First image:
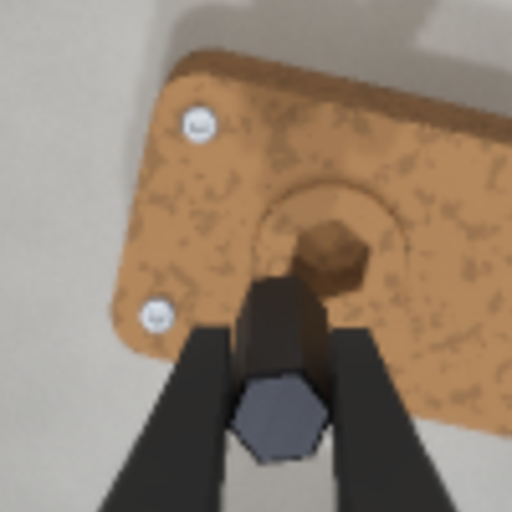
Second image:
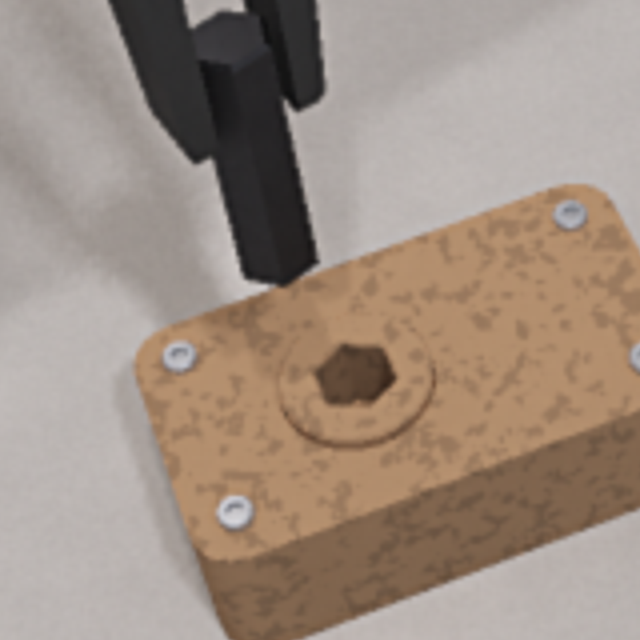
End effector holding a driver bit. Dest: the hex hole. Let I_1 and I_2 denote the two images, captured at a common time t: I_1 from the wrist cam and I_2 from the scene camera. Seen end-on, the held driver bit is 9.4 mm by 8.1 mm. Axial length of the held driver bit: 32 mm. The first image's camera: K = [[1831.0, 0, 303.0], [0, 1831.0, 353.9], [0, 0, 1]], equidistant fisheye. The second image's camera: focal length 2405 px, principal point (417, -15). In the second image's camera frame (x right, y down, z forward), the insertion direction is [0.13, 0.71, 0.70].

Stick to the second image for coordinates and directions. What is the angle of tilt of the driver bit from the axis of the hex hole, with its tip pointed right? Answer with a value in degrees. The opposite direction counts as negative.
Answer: -1
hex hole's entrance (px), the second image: (355, 374)
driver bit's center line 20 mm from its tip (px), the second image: (247, 126)
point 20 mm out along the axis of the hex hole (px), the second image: (327, 262)
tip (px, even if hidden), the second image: (279, 258)
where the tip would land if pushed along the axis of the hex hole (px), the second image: (313, 389)
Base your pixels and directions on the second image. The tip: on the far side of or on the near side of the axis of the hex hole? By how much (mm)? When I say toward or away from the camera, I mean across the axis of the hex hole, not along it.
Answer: 0.6 mm to the near side
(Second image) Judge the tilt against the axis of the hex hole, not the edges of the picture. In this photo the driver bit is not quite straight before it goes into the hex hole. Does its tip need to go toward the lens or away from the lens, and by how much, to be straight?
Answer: Away from the lens, 2°
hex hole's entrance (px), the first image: (330, 261)
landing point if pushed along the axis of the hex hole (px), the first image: (287, 252)
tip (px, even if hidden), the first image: (281, 313)
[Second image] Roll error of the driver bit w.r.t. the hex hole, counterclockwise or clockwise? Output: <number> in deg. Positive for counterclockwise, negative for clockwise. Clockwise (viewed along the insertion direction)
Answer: -9
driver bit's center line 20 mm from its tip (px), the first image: (280, 373)
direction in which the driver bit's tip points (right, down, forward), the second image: [0.12, 0.73, 0.67]
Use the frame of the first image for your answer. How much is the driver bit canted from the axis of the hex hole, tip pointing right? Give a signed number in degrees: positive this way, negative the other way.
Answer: -1
